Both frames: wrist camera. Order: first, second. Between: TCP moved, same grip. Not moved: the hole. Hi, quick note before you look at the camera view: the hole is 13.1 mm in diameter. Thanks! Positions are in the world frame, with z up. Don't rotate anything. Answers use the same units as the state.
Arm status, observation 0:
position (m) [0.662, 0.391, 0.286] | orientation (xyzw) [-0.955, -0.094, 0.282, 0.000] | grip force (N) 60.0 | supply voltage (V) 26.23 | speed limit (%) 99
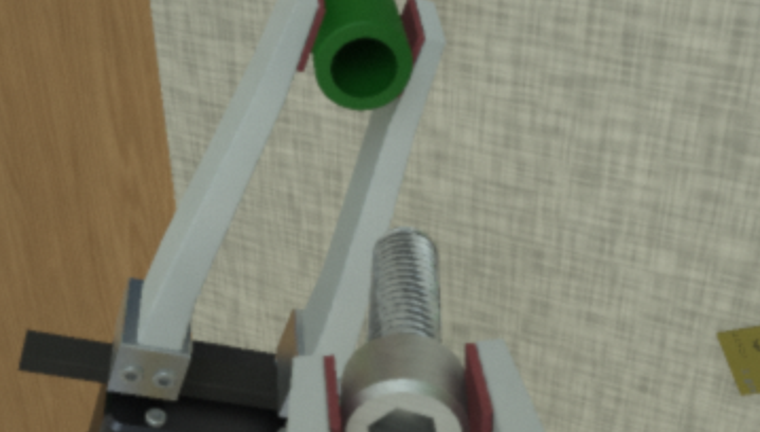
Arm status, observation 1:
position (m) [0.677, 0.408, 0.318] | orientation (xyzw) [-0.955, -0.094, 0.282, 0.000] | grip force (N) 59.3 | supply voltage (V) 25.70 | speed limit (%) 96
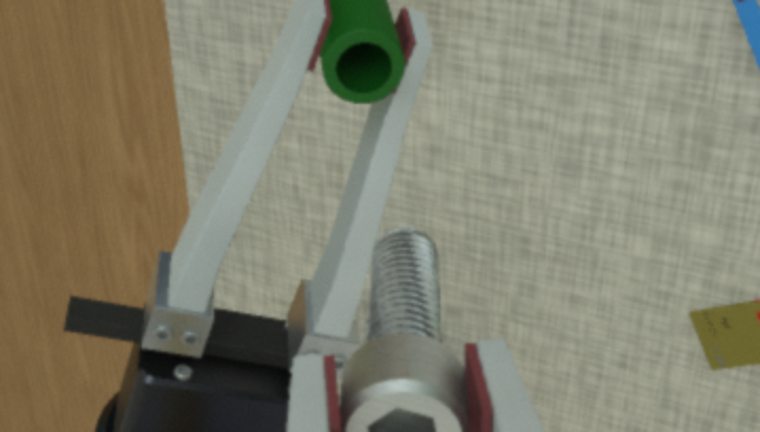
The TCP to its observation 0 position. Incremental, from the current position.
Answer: [-0.015, -0.017, -0.032]
